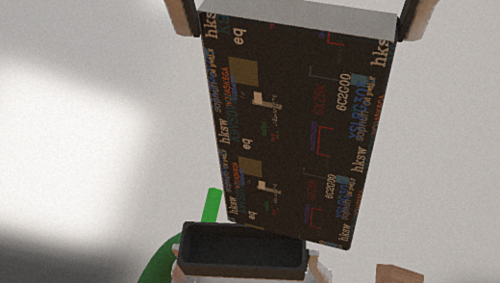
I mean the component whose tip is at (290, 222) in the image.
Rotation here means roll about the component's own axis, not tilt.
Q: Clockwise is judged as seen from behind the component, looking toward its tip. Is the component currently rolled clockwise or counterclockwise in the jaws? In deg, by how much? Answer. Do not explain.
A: 12.4 deg clockwise

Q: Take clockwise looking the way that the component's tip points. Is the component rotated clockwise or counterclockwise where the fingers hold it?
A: Clockwise

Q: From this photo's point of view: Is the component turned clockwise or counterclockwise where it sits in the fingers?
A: Clockwise

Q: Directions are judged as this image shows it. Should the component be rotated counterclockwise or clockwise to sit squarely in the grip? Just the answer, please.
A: Counterclockwise
